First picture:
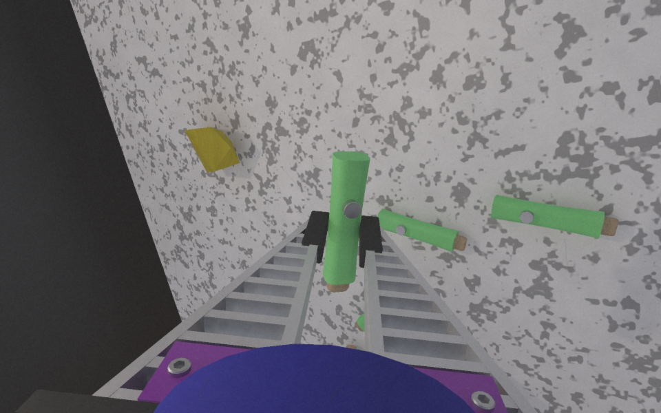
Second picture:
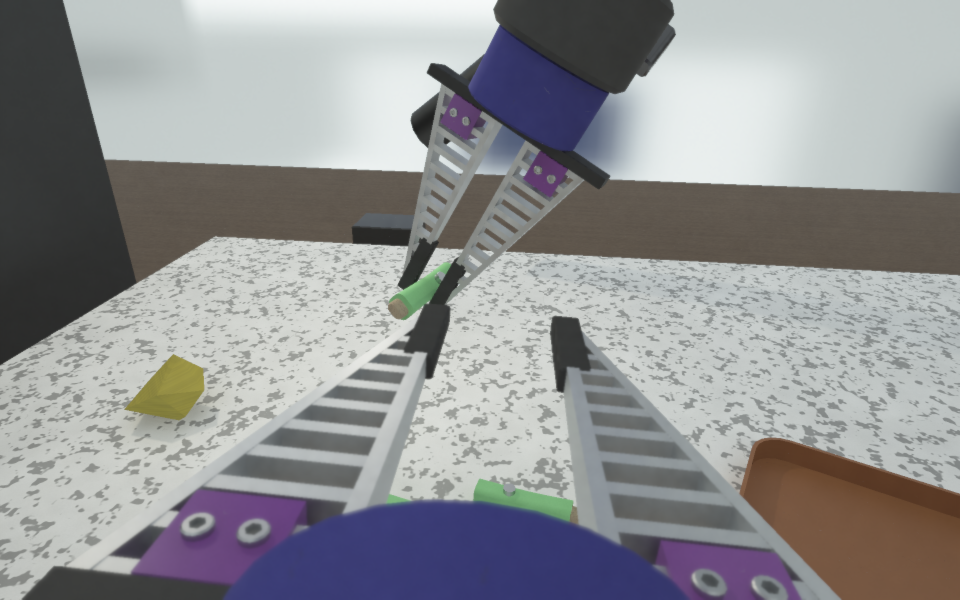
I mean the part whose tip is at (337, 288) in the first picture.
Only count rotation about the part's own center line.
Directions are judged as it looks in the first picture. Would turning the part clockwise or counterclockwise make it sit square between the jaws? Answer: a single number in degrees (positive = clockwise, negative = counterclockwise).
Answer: 18

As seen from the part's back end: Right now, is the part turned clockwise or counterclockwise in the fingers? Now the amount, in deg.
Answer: Counterclockwise, 18 degrees

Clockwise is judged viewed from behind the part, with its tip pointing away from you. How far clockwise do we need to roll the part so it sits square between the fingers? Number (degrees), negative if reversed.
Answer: 18

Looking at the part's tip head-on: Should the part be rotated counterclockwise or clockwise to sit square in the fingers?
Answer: Counterclockwise
